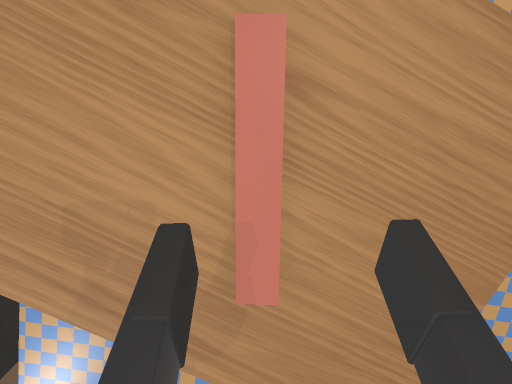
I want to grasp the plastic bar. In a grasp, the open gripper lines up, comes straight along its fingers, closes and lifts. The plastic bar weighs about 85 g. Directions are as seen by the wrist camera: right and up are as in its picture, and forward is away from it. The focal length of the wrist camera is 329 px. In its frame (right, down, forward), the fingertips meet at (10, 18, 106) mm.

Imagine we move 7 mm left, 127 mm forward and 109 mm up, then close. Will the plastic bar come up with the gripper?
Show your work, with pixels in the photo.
Open fingertips: (218, 64) and (303, 62)
Their height above the table: 12 mm
Way in: clear.
The fingers overlap it by 5 mm from their tips.
Width at the pads: 35 mm
Once gripped, the pads press on it head-on.
Weight: about 85 g
Center of mass: (258, 172)
The pads can hold that.
Answer: Yes
